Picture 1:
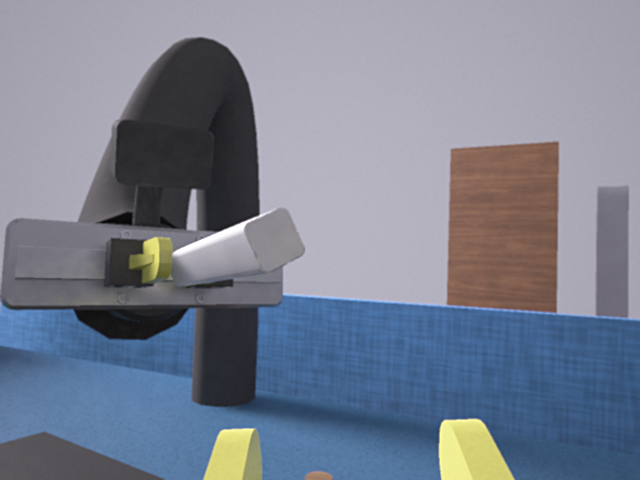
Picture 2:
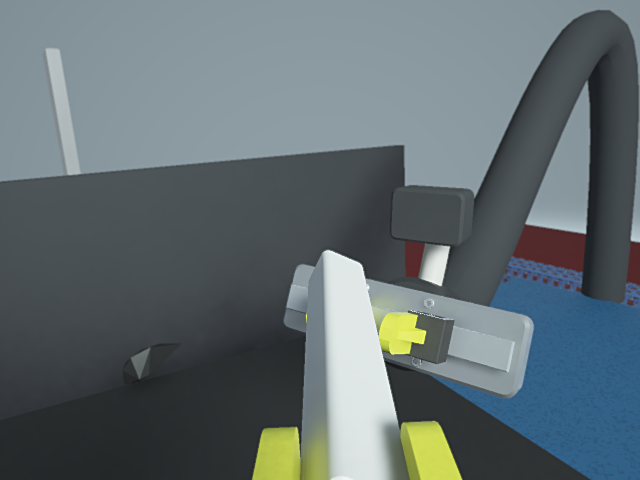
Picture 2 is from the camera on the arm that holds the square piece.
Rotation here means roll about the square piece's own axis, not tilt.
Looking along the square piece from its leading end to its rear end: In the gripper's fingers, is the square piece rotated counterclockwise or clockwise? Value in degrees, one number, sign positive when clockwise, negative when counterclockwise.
-27
